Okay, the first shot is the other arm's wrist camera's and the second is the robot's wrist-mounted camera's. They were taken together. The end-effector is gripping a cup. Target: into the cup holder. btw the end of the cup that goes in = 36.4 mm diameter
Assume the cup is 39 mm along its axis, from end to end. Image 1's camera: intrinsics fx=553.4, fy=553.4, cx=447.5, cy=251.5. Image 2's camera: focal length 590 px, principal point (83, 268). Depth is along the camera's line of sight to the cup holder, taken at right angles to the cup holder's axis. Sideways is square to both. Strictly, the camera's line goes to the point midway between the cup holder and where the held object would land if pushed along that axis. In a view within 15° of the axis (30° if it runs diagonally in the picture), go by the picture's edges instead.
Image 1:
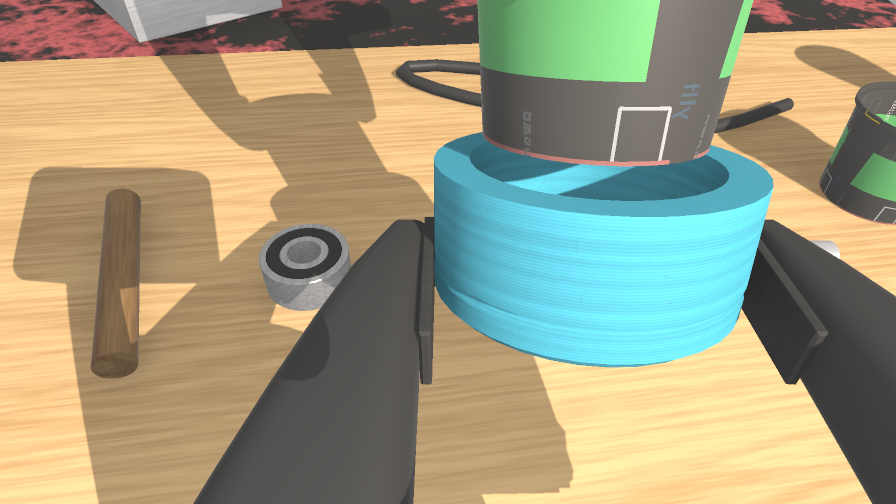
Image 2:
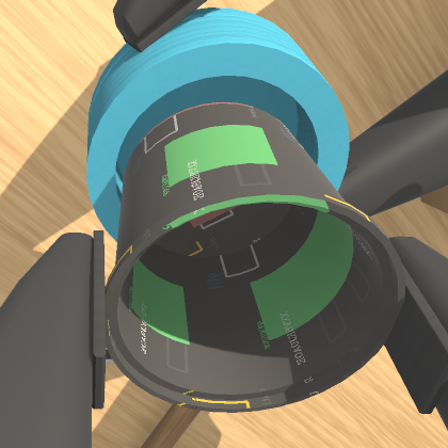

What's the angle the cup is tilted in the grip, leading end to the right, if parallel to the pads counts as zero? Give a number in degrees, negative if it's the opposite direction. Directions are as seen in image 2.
0
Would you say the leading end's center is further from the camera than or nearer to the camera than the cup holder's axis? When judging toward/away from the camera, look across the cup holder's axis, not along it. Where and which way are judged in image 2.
Further
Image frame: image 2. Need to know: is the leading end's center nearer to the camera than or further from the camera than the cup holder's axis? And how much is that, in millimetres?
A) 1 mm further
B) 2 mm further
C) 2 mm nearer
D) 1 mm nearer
A
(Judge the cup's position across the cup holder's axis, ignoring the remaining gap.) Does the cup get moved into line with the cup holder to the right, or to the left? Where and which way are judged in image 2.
right
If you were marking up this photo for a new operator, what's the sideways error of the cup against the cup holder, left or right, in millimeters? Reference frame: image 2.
Left, 1 mm
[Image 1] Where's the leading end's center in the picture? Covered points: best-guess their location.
(591, 136)
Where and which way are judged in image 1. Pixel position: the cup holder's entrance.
(593, 159)
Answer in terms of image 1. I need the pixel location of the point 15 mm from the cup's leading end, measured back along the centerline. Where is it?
(603, 40)
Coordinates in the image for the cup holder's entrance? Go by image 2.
(215, 173)
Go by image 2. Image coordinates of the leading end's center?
(211, 187)
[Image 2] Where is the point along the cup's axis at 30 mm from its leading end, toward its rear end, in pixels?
(238, 282)
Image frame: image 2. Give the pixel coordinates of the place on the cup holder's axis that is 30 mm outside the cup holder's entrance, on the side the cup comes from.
(242, 263)
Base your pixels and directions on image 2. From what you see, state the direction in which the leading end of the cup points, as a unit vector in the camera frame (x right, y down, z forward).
[0.02, -0.63, 0.78]
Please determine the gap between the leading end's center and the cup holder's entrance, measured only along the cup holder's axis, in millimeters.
3 mm
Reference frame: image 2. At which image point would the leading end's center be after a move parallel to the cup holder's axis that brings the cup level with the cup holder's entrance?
(209, 178)
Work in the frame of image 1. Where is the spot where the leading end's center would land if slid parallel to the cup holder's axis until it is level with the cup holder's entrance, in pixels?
(589, 157)
